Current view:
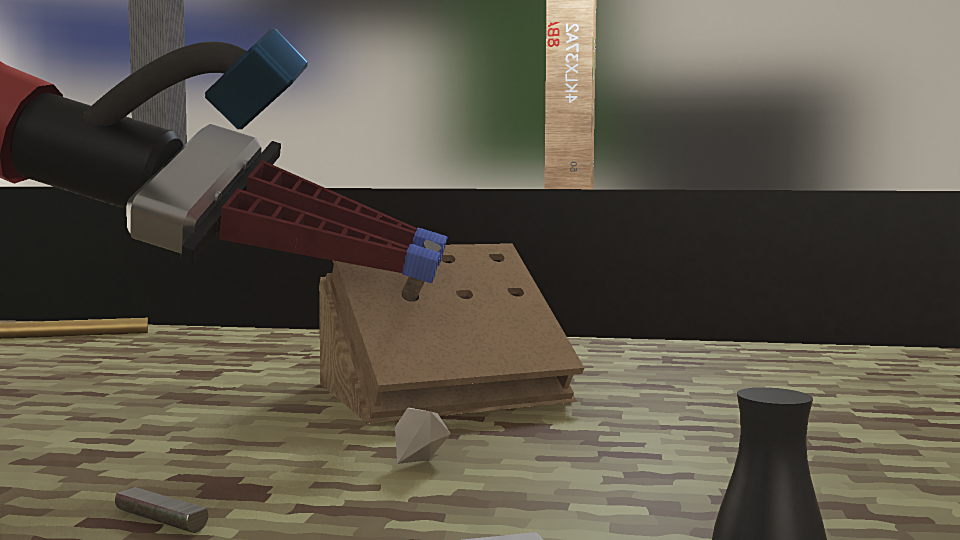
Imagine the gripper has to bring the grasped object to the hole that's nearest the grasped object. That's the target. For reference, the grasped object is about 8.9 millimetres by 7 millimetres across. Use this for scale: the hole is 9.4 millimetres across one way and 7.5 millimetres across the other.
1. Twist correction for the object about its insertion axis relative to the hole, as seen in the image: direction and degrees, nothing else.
counterclockwise 31°
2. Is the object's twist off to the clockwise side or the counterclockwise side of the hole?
clockwise
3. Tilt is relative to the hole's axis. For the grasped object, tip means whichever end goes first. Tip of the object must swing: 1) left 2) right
2
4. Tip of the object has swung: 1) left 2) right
1
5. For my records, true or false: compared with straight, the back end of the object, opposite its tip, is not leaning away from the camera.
True
